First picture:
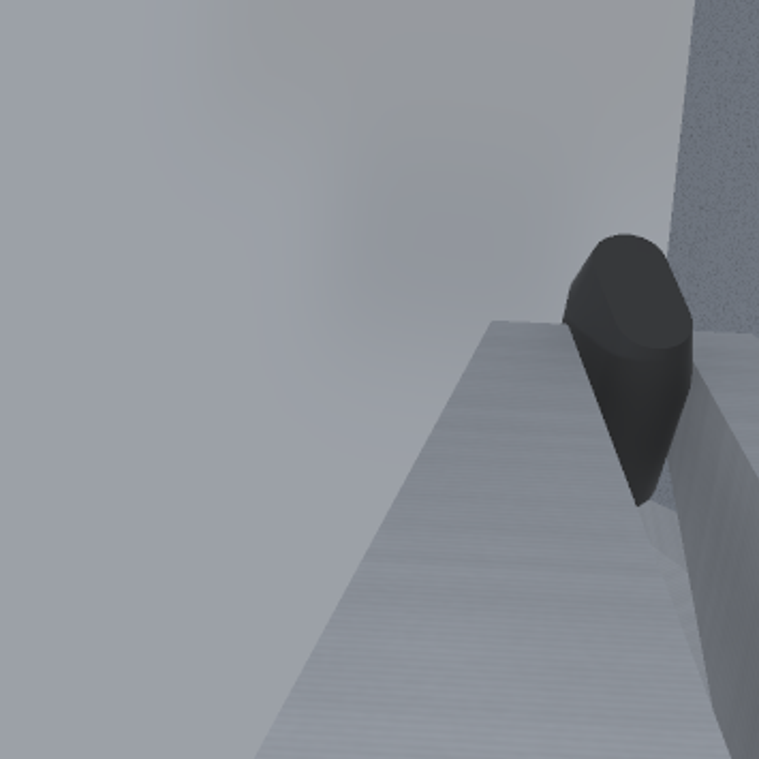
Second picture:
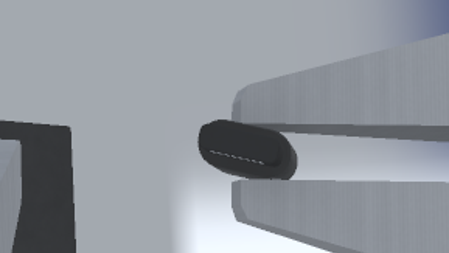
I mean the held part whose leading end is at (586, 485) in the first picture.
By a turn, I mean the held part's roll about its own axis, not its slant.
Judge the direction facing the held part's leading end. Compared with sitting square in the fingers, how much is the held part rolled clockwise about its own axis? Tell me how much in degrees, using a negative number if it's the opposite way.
13
